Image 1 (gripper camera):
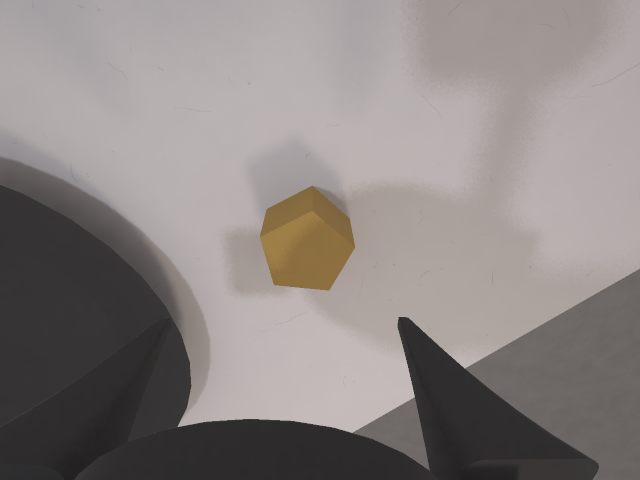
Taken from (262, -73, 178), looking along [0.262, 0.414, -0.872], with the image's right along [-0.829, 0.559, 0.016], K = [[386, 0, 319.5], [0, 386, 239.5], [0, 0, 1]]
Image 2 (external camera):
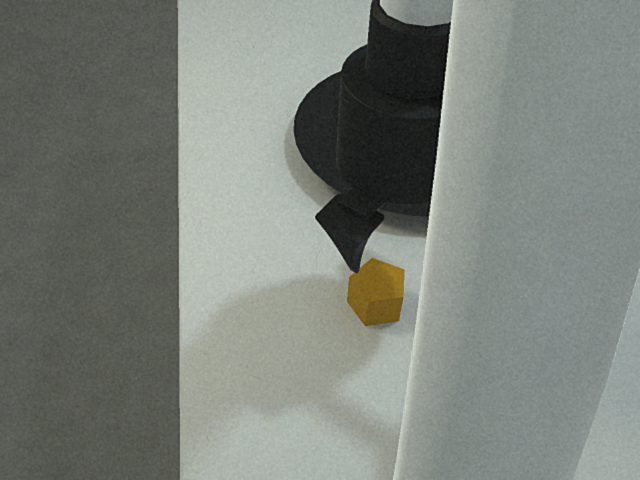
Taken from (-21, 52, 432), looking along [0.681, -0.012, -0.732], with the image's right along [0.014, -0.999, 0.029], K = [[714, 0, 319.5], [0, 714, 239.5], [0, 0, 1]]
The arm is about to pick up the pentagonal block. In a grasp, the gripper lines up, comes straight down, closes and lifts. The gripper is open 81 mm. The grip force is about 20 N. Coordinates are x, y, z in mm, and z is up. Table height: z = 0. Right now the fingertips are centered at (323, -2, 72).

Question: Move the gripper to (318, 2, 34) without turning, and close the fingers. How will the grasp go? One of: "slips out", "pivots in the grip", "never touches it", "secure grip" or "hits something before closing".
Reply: never touches it

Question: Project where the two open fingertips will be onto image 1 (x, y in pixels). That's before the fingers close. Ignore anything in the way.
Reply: (212, 266) and (395, 266)

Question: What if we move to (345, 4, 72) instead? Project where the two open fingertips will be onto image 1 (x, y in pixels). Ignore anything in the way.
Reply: (139, 357) and (353, 356)

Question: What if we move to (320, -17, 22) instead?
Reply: (185, 224) and (365, 224)
